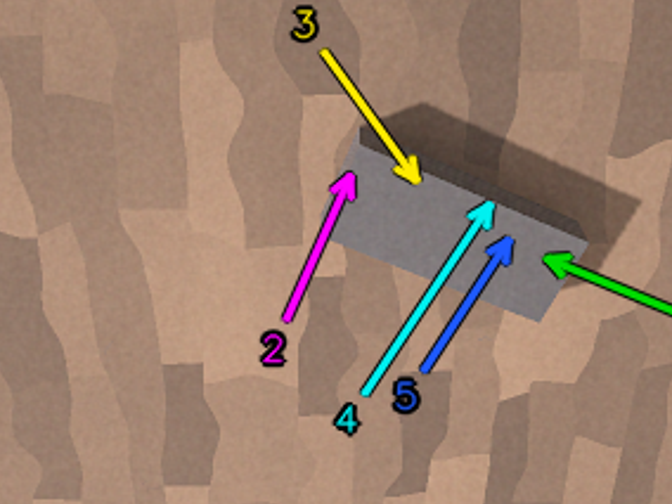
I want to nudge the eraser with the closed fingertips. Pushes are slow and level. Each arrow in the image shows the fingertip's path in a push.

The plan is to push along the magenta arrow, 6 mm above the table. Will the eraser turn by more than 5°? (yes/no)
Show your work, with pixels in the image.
The push goes from [286, 318] to [350, 176].
In the image, it goes mostly up.
The center of mass is at [452, 228].
The push's line passes left of the center of mass.
Pushing up, left of the center of mass, turns it clockwise.
Answer: yes
